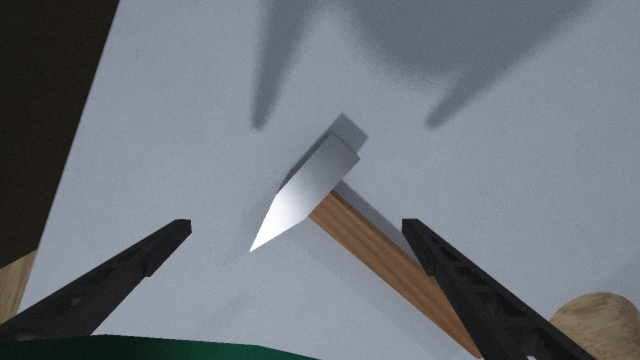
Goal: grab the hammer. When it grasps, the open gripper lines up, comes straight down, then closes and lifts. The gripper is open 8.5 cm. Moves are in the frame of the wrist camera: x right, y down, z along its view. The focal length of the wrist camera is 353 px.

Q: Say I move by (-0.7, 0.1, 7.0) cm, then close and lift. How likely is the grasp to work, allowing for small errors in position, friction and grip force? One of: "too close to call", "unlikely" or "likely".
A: too close to call

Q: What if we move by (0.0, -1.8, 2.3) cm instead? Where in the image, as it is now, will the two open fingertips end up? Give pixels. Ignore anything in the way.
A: (209, 180) and (390, 180)

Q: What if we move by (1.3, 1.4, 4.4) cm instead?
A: (247, 240) and (408, 240)
